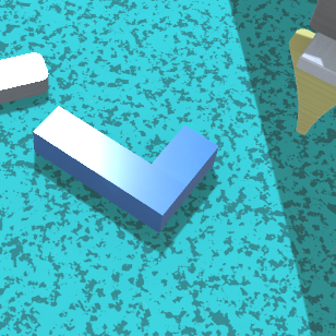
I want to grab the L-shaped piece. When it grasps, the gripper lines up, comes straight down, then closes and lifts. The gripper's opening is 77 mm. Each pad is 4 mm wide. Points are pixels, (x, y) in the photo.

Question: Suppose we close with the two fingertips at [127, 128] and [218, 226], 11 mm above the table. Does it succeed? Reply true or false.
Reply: true
